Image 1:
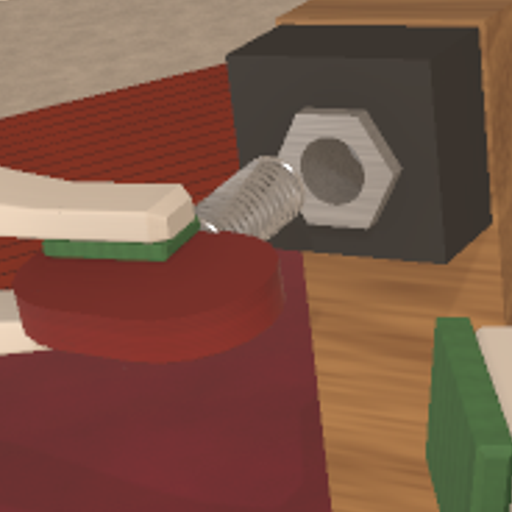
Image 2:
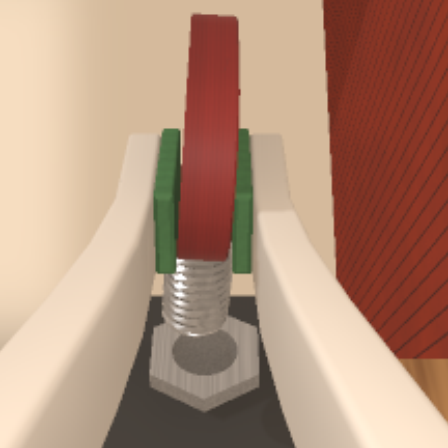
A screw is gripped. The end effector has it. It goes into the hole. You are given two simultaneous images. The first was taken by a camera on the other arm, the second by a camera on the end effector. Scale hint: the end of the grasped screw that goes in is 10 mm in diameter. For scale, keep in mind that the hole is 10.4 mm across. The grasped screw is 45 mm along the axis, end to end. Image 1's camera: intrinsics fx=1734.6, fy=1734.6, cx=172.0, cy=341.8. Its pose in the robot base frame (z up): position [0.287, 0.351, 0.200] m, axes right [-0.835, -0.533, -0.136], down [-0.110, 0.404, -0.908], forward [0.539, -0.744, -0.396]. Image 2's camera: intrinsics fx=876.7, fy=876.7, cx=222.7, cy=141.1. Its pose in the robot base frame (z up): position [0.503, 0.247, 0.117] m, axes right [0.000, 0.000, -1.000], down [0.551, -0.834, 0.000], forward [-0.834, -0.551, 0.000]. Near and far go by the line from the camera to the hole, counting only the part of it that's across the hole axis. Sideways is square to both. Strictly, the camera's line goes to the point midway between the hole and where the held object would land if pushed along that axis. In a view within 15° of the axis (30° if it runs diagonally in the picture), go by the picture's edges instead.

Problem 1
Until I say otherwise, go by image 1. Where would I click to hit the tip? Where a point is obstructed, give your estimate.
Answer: (276, 187)
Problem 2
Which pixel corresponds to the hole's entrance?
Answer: (332, 171)
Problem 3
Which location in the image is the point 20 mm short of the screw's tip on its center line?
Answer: (200, 248)
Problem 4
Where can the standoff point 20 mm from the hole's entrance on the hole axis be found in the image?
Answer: (263, 220)
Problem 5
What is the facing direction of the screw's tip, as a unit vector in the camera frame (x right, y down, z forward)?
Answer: [0.54, -0.46, 0.70]
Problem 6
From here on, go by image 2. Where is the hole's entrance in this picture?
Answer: (204, 350)
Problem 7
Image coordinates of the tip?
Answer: (195, 313)
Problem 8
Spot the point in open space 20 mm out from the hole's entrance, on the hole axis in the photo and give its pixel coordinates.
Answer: (203, 253)
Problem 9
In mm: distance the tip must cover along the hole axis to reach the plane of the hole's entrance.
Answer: 10.9 mm
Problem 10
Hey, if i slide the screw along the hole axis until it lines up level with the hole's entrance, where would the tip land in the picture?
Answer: (196, 364)
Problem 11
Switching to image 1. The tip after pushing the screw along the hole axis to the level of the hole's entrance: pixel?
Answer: (312, 161)
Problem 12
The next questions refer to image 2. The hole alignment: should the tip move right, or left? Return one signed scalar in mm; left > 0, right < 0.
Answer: -1.4
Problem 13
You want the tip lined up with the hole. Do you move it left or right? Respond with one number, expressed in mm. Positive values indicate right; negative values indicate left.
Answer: 1.4
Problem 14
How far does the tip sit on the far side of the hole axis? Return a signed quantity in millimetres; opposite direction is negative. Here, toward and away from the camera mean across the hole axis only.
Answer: -2.9
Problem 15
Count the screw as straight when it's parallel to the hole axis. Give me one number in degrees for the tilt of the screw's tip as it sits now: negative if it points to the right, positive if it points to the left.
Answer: +4°
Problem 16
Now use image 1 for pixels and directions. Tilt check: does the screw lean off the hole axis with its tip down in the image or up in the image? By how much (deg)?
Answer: 3° up
